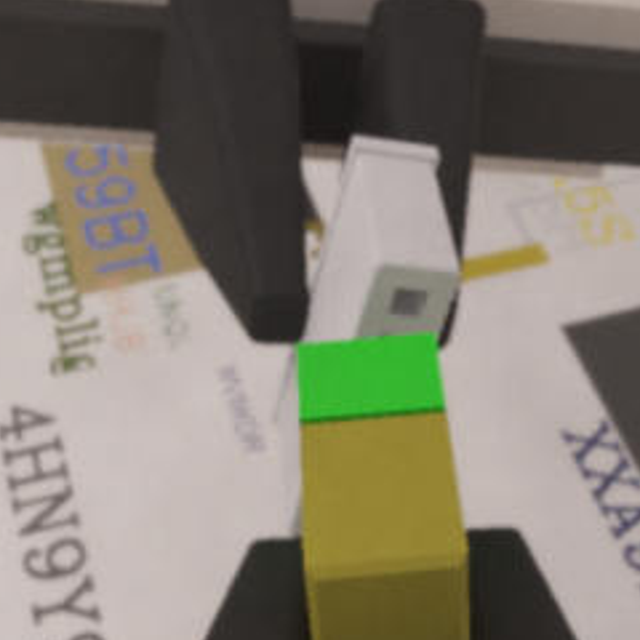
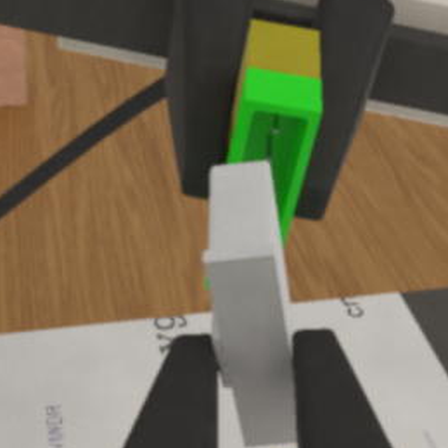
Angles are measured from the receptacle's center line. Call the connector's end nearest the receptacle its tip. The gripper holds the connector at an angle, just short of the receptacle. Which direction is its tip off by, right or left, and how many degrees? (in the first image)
Right, 3 degrees
